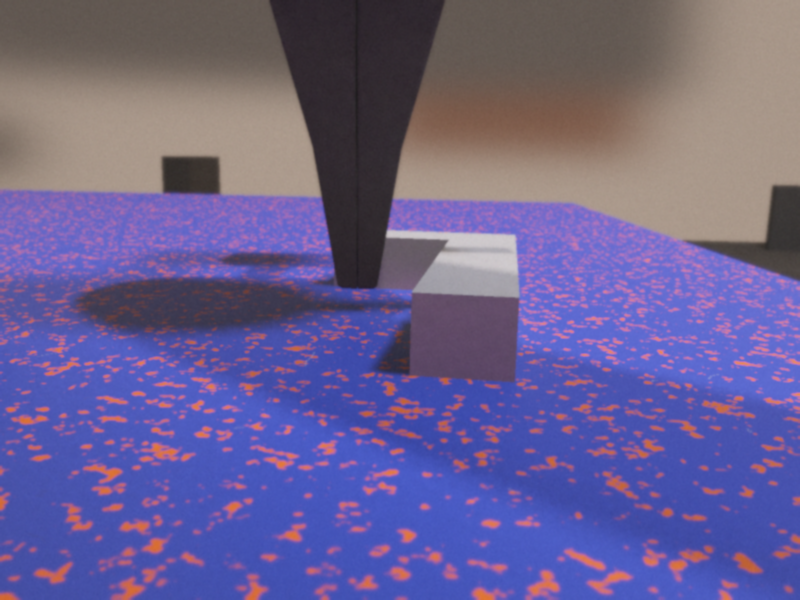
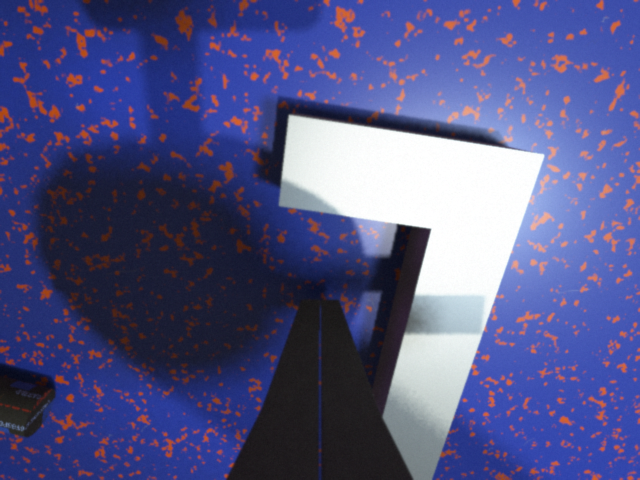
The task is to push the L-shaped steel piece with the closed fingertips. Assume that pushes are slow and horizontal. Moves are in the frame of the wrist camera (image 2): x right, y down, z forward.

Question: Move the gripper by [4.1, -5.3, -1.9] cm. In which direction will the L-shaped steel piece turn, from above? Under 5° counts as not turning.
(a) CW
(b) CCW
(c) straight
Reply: a

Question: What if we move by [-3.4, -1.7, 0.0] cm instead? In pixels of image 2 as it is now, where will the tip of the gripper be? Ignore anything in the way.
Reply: [212, 255]

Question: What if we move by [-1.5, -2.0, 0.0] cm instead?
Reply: [271, 248]

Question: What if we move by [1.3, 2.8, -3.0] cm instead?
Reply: [376, 450]
